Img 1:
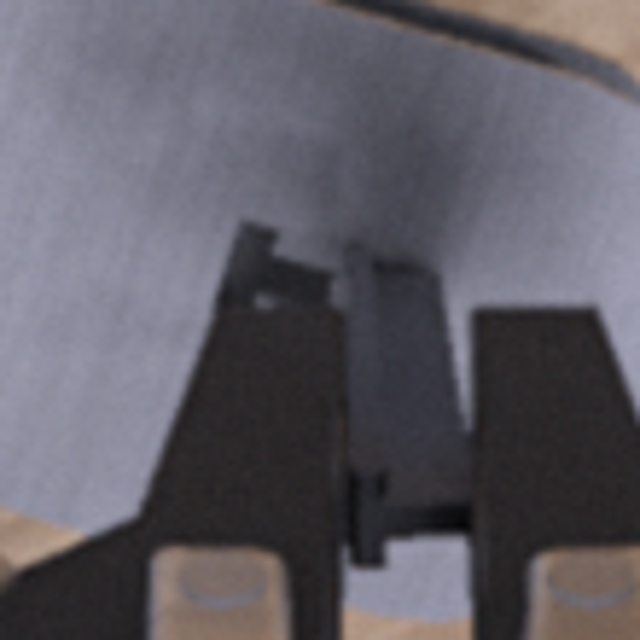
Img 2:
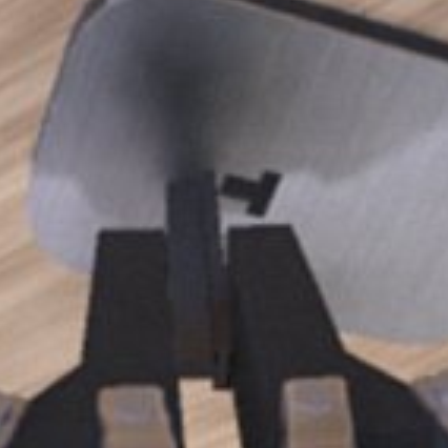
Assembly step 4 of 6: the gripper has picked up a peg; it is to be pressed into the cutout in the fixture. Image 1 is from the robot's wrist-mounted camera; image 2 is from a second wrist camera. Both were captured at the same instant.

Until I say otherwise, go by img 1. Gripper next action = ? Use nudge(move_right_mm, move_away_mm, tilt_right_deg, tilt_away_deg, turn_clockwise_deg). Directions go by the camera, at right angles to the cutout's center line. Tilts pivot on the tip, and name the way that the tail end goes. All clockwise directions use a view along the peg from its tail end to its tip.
nudge(-9.4, -0.3, -1, 3, 18)
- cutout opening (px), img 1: [278, 280]
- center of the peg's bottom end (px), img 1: [392, 290]
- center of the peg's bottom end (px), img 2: [189, 189]
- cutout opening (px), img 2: [247, 190]
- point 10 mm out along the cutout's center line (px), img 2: [254, 226]
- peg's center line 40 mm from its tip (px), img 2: [200, 369]
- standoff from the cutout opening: 0.3 mm
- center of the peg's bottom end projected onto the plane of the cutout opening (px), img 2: [189, 188]
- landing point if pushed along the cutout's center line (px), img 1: [392, 288]

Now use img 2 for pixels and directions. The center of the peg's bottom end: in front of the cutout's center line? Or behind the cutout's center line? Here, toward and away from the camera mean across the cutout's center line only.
in front
